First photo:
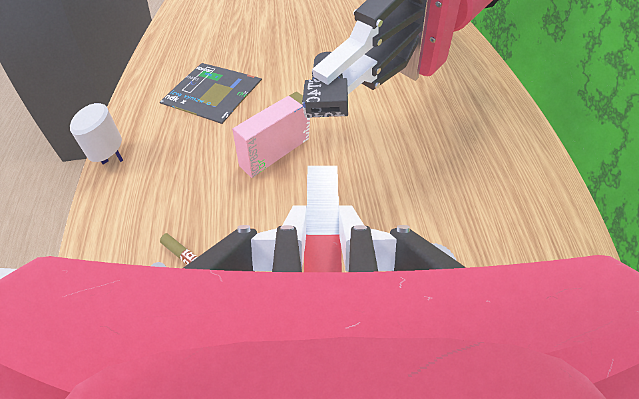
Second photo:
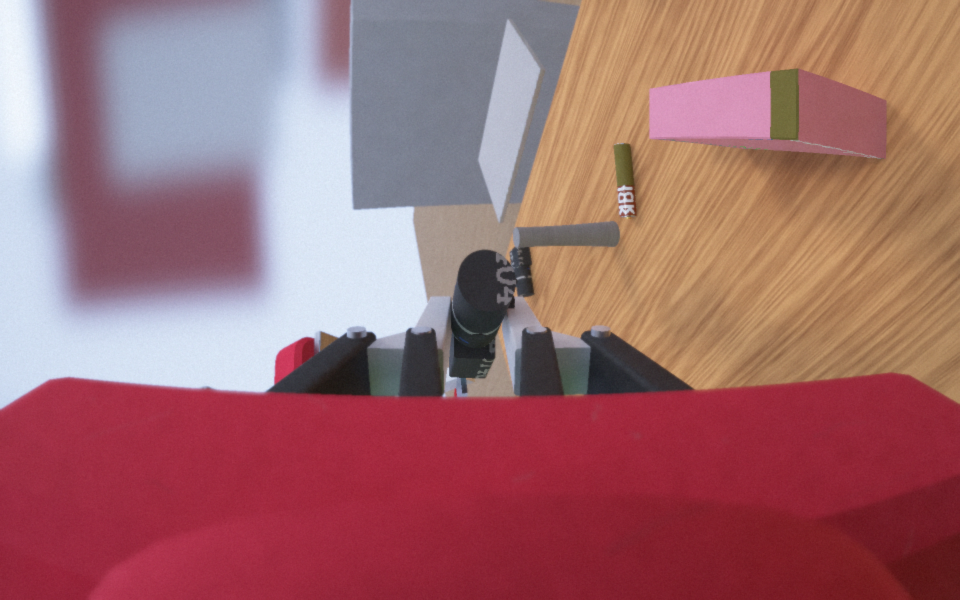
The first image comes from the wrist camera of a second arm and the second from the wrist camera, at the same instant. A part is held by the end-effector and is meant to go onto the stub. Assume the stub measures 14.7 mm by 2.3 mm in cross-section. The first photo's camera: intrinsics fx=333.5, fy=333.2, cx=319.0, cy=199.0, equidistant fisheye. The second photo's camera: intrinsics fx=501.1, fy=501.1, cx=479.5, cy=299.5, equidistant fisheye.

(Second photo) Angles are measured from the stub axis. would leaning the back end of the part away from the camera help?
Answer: yes

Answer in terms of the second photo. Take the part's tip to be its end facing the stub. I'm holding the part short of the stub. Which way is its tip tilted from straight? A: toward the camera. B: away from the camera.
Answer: B

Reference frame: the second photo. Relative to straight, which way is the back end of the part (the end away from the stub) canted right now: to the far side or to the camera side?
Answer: Camera side

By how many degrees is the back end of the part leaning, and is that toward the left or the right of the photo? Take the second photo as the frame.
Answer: 4°, toward the right.

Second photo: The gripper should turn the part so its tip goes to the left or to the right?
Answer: So the tip goes to the right.

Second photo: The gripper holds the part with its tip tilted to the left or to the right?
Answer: The tip is tilted to the left.

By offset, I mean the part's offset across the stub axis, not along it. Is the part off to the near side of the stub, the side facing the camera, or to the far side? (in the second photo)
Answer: near

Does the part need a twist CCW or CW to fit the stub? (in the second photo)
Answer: It needs a 6° twist CCW.
